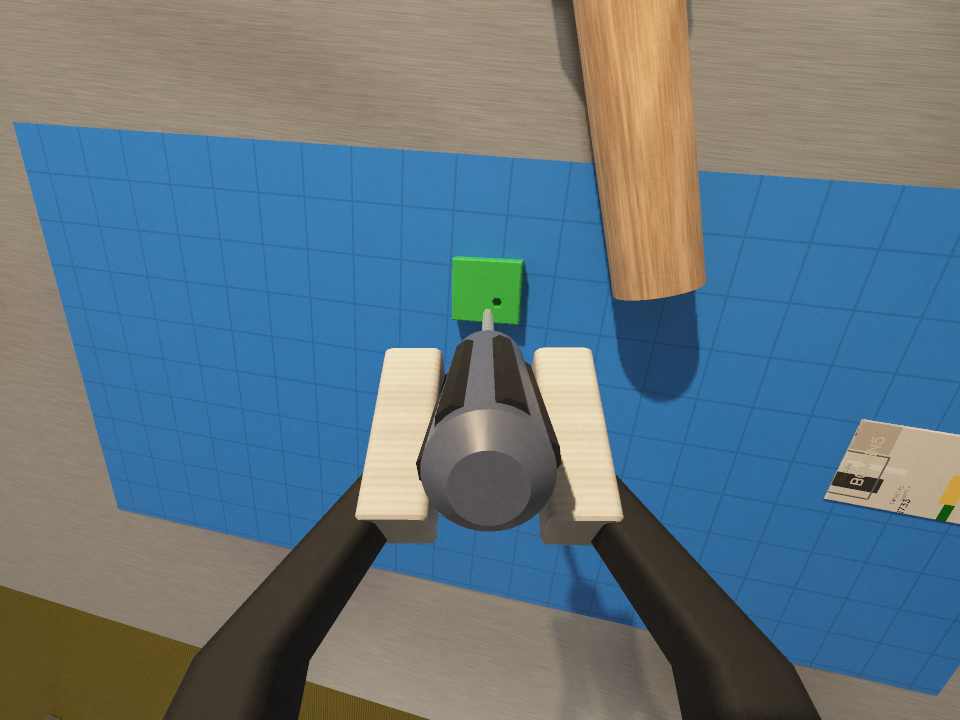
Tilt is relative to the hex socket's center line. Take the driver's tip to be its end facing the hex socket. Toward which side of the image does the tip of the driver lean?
Left
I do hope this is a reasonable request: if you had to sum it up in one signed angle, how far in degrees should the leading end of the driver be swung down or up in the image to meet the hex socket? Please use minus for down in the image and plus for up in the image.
+4°
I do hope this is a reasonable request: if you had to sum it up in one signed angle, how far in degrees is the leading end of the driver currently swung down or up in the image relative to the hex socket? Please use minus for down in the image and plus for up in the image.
-4°
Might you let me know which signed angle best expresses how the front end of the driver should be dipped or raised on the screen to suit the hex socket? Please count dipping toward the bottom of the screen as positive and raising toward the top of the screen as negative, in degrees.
-4°
